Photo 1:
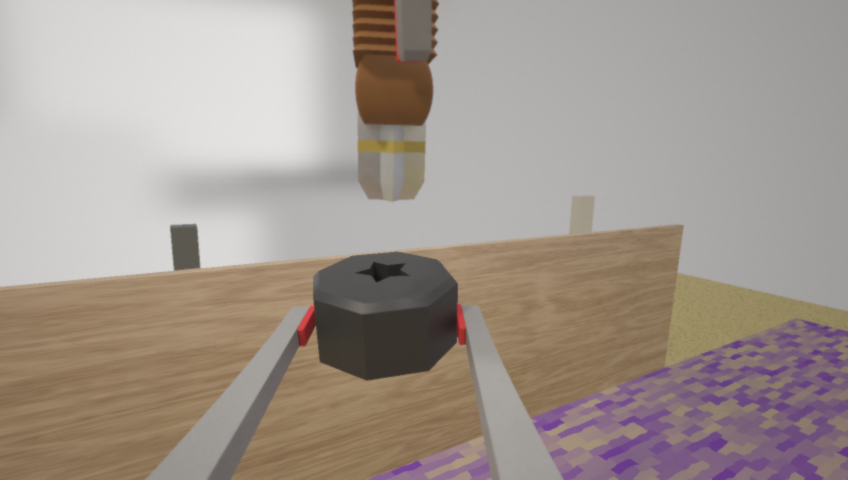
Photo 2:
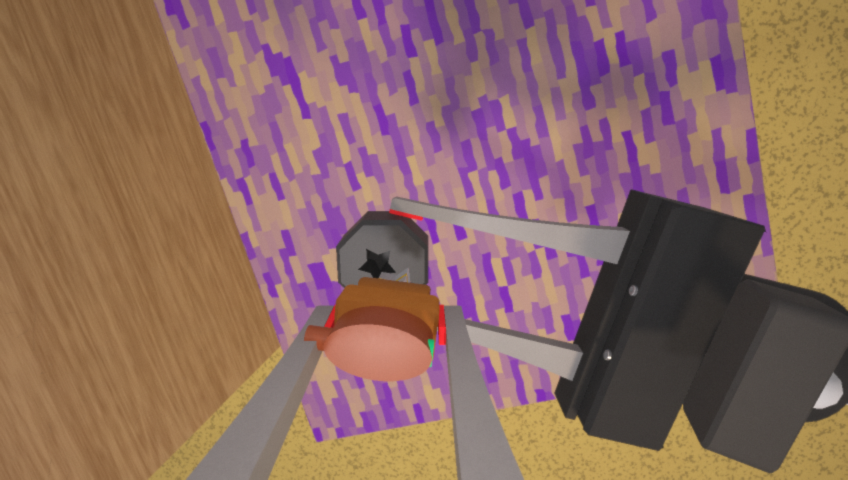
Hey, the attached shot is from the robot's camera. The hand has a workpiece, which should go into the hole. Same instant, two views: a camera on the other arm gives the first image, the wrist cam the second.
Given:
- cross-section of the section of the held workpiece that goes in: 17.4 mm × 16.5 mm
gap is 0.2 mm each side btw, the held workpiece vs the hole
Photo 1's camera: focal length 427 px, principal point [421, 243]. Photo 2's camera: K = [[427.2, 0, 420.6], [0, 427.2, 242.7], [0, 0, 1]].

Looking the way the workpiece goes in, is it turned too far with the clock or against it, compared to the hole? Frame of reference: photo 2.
Against it
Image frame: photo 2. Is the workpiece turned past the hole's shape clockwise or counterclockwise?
counterclockwise
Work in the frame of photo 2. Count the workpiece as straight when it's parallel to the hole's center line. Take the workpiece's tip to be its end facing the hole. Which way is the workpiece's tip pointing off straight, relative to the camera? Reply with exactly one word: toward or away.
away
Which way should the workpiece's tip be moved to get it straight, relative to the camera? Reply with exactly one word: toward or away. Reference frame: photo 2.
toward
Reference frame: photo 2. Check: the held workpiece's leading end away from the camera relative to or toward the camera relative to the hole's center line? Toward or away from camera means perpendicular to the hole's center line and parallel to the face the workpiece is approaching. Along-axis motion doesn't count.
Toward
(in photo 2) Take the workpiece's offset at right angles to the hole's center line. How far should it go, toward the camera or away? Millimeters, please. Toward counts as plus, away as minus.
-3.8 mm
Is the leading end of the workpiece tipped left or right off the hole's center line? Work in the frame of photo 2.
Right
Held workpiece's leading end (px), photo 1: [390, 198]
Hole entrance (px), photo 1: [384, 270]
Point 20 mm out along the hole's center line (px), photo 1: [381, 209]
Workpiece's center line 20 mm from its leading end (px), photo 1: [391, 121]
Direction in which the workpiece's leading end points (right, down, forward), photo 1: [-0.03, 0.97, 0.25]
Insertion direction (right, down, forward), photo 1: [0.01, 0.95, 0.31]
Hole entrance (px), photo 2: [377, 265]
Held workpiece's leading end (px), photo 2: [400, 283]
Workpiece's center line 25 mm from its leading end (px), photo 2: [392, 306]
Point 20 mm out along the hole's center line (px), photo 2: [372, 280]
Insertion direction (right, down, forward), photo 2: [0.01, -0.28, 0.96]
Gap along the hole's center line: 2.57 cm
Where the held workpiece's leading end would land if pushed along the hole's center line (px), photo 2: [403, 262]
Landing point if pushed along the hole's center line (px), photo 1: [394, 285]
